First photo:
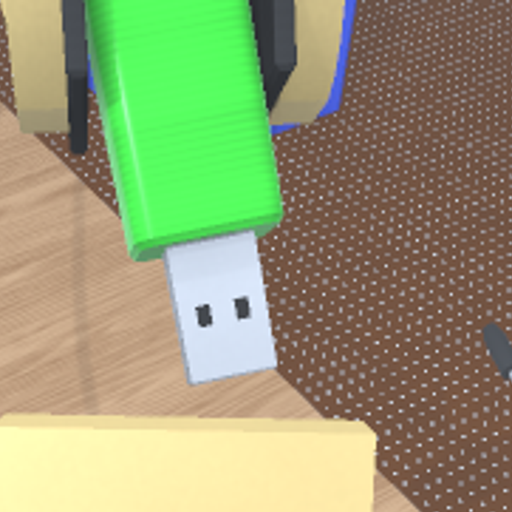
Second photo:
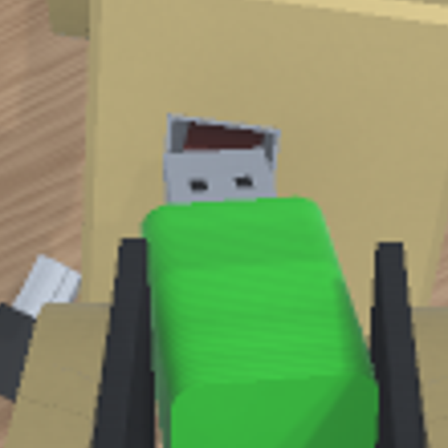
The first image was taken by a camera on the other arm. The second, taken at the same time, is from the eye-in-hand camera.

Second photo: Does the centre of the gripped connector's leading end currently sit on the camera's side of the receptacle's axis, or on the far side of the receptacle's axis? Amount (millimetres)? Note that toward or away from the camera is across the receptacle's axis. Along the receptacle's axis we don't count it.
camera's side, 0.1 mm
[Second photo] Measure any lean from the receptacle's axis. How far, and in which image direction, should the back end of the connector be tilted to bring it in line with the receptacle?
12° to the left
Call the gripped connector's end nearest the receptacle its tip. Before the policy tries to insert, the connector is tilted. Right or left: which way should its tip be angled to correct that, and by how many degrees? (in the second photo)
Right, 12 degrees
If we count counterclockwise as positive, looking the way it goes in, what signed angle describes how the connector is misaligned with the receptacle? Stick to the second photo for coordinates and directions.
5°
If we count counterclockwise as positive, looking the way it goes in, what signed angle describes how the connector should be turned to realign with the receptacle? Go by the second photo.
-5°
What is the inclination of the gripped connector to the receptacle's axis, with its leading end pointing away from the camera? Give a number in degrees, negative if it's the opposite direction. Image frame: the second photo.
4
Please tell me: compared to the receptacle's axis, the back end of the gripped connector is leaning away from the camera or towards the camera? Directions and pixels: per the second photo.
towards
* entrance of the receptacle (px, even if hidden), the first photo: (227, 420)
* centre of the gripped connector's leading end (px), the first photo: (229, 377)
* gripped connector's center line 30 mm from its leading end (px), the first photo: (164, 23)
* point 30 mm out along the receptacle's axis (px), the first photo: (235, 71)
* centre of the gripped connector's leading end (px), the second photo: (213, 189)
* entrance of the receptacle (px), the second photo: (219, 166)
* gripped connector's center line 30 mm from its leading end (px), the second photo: (265, 411)
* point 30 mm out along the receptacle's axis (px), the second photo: (174, 389)
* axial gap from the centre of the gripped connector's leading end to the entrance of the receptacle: 3.9 mm
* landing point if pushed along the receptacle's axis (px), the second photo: (218, 165)
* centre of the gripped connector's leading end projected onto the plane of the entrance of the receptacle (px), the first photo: (228, 420)
